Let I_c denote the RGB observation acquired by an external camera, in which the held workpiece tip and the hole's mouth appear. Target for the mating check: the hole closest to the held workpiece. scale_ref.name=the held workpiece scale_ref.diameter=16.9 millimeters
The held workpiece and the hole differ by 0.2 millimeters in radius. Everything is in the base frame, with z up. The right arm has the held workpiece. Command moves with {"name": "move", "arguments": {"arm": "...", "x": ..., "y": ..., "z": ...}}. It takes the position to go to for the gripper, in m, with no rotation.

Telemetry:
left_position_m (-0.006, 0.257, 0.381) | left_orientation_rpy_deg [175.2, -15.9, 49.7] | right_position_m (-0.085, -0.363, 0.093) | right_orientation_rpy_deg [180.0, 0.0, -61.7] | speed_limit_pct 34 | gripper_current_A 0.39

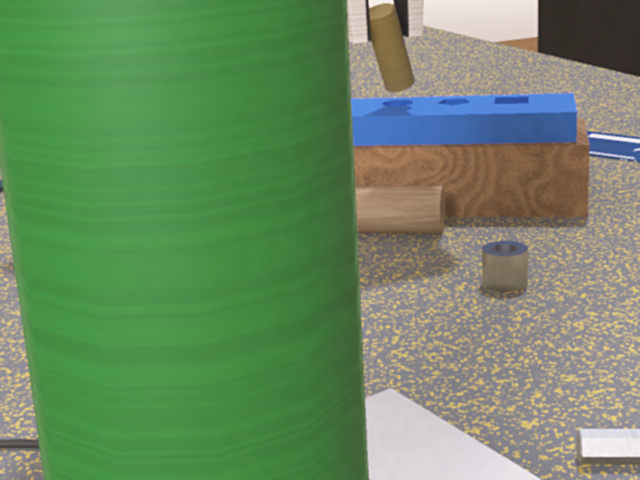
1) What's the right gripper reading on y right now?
-0.363
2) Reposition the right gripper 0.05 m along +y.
{"name": "move", "arguments": {"arm": "right", "x": -0.085, "y": -0.313, "z": 0.093}}
